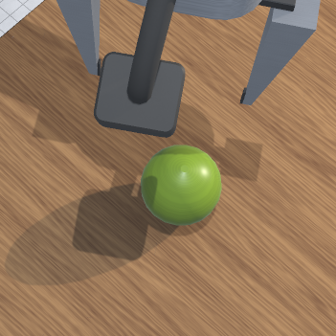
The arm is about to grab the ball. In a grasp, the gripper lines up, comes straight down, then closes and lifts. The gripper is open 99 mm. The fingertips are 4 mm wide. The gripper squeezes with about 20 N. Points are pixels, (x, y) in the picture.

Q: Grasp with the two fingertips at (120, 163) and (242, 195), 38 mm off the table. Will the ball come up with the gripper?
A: Yes
